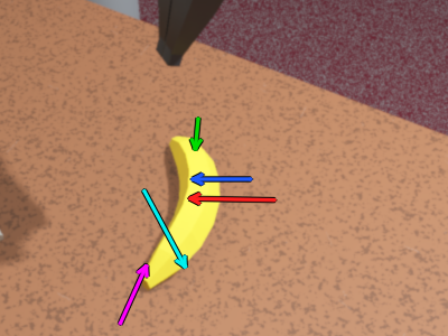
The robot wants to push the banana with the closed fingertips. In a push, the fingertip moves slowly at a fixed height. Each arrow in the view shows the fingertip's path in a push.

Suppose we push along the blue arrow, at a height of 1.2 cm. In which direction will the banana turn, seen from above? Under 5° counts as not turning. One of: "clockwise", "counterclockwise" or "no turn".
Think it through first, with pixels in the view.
The push goes from [250, 179] to [193, 179].
In the view, it goes mostly left.
The center of mass is at [190, 201].
The push's line passes above the center of mass.
Pushing left, above the center of mass, turns it counterclockwise.
Answer: counterclockwise
